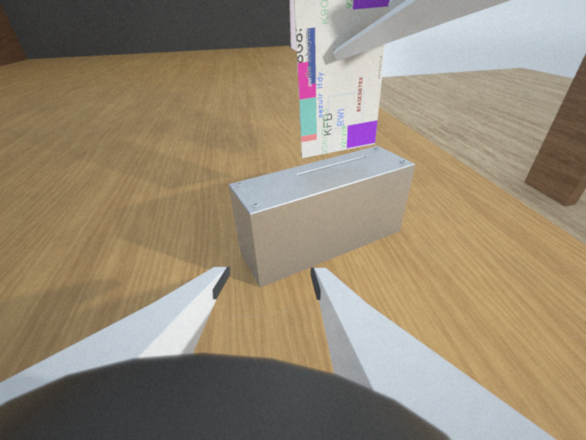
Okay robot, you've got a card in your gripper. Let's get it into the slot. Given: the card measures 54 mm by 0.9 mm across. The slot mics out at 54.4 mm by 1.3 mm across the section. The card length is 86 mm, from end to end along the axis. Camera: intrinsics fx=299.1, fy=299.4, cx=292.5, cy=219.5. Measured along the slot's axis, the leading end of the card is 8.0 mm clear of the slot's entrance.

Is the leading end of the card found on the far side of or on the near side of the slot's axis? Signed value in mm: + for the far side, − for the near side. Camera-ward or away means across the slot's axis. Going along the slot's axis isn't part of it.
6.0
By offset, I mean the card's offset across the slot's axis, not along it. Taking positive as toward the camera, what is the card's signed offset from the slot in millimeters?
-6.0 mm
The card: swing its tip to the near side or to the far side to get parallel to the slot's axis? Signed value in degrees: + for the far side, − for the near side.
-1
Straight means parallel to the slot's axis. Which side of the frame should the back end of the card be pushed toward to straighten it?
Right
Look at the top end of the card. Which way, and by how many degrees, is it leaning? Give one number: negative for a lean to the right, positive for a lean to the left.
+2°
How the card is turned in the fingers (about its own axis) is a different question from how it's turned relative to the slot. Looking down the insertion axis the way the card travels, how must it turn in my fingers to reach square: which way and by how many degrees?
Clockwise, 24 degrees
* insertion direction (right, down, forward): [0.03, 0.81, 0.58]
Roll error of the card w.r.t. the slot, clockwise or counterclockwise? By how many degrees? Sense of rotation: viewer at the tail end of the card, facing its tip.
10 deg clockwise
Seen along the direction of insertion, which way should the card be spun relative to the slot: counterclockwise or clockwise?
It should be spun counterclockwise.
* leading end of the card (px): [339, 150]
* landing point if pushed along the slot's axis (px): [338, 161]
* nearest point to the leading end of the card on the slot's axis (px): [333, 154]
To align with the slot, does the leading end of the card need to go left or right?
left
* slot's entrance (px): [333, 165]
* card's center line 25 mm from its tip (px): [340, 113]
